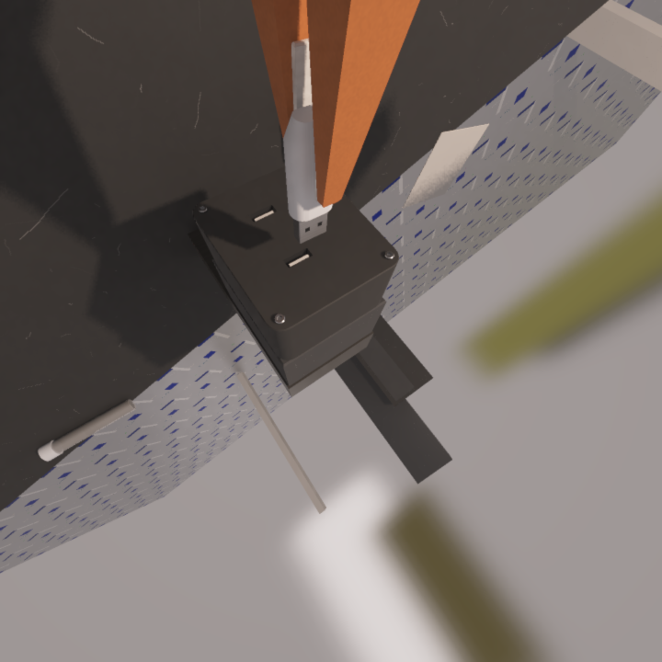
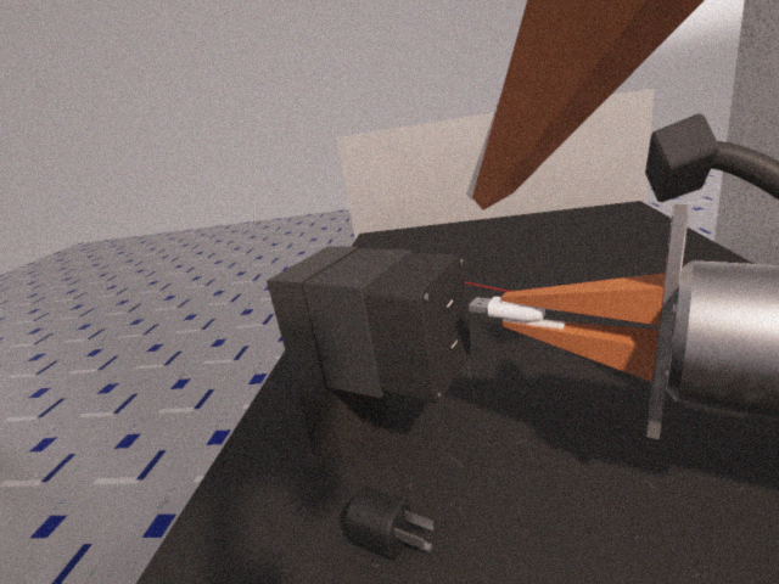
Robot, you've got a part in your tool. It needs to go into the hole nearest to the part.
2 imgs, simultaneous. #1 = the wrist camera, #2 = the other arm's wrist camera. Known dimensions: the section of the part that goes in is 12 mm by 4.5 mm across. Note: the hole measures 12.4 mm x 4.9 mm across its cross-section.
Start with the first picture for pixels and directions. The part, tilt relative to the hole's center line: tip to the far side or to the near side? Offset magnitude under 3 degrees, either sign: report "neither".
neither
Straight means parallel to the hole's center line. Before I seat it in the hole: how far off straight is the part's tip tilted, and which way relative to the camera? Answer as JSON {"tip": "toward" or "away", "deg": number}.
{"tip": "toward", "deg": 2}
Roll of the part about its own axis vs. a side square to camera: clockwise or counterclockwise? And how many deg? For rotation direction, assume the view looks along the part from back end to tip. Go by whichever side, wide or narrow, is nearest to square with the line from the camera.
counterclockwise, 33 degrees
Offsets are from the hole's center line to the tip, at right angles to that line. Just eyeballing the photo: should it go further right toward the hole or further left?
It should go further left.
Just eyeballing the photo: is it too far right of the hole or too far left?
It's too far right.
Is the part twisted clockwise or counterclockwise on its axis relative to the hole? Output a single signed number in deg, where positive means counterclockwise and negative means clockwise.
-1
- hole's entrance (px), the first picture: (298, 257)
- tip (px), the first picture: (310, 234)
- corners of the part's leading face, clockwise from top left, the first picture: (293, 236), (320, 224), (326, 231), (300, 244)
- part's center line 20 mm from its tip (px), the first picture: (310, 188)
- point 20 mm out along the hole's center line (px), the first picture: (295, 224)
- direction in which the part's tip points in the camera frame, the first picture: [-0.06, 0.42, 0.91]
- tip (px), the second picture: (472, 304)
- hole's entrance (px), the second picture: (451, 305)
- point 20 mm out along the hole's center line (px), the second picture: (481, 307)
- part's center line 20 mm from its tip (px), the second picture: (504, 308)
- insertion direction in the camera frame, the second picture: [-0.87, -0.06, 0.49]
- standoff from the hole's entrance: 16 mm
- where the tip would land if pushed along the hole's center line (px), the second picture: (448, 302)
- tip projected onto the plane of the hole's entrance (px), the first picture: (310, 259)
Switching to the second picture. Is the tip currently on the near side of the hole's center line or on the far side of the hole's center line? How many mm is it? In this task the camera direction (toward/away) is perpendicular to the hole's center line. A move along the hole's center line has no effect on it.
near side, 5 mm
